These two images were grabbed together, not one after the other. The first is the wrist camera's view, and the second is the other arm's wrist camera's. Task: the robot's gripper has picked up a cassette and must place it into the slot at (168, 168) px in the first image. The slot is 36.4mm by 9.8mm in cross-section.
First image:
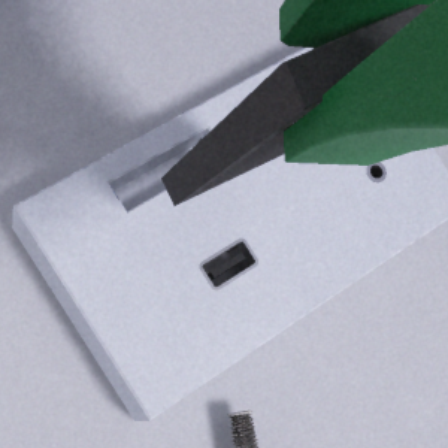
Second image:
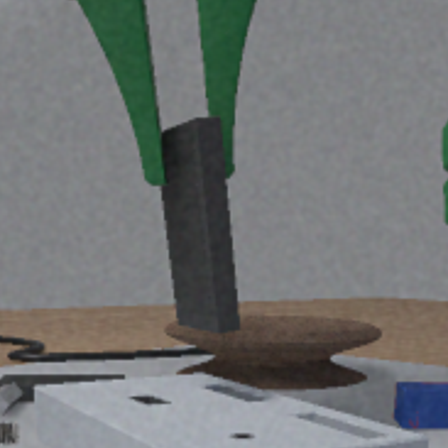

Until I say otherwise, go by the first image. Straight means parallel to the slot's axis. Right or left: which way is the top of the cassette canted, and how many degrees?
Right, 3 degrees

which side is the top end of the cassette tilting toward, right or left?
right

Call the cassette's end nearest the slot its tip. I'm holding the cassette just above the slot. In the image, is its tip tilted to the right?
No

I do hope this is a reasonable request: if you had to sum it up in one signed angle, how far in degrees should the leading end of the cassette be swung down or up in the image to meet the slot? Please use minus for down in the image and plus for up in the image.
-6°

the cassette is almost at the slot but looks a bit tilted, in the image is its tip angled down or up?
its tip is angled up.

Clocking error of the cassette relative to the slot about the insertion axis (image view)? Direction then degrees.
CW 5 deg

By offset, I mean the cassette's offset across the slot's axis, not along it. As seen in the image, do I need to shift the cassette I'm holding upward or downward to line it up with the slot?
upward

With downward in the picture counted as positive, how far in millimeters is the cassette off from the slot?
+9 mm

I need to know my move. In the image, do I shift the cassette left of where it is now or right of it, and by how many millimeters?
Left of it, 8 mm

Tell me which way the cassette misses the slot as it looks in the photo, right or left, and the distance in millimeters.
Right, 8 millimeters

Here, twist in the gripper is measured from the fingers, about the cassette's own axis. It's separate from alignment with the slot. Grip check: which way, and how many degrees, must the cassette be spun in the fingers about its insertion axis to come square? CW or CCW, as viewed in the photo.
CW 25°

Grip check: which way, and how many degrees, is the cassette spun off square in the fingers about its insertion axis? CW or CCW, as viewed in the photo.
CCW 25°
